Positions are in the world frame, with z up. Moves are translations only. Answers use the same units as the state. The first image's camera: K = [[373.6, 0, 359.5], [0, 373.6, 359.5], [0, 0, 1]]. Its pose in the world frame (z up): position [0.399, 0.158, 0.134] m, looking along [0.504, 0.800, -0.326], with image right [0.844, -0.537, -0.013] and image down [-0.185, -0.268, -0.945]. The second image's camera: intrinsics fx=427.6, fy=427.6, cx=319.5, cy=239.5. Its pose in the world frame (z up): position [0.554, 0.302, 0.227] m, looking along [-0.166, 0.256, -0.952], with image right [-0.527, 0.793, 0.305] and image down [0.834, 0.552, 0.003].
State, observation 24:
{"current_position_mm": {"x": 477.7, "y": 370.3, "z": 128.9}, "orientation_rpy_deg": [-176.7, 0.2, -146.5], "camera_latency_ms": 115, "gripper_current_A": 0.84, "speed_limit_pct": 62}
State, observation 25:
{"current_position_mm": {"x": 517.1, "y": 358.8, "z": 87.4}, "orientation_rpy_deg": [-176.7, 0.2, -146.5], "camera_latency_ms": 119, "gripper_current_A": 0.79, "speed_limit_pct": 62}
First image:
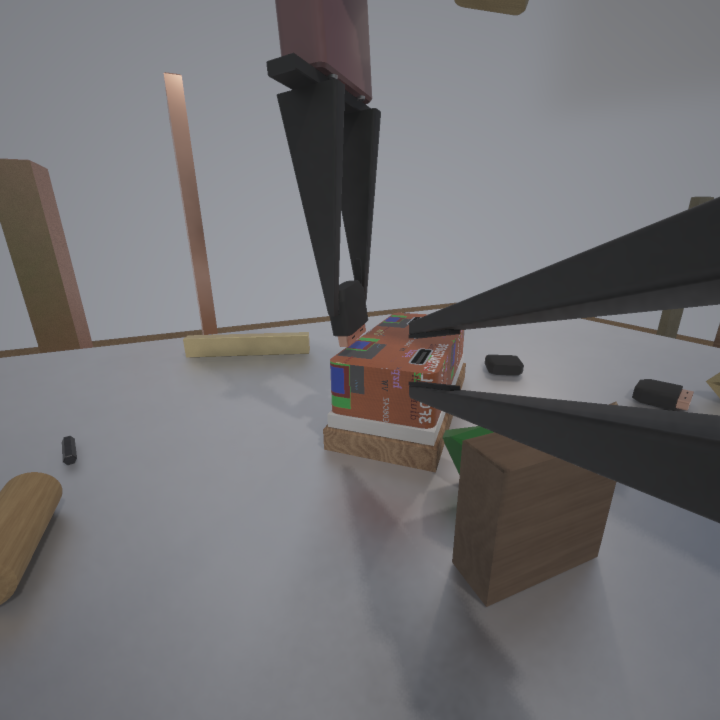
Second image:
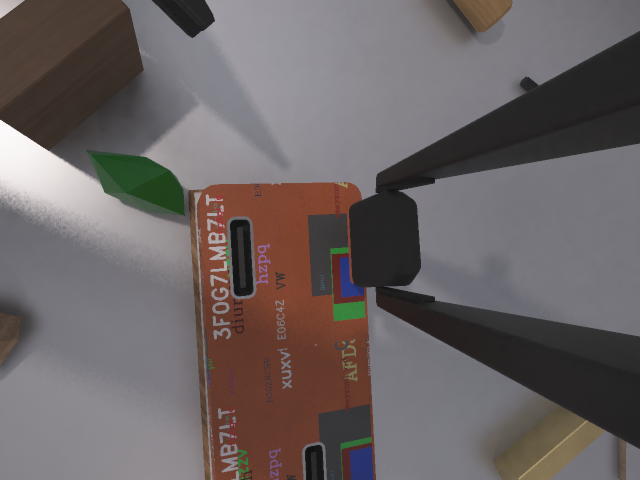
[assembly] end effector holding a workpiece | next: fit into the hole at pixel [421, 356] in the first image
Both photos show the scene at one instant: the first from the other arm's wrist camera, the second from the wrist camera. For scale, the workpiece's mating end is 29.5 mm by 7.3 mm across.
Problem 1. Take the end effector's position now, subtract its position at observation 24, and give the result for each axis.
{"x": 39.4, "y": -11.5, "z": -41.5}
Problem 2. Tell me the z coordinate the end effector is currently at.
87.4 mm
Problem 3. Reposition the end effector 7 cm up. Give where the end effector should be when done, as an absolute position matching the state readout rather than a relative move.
{"x": 517.1, "y": 358.8, "z": 157.4}
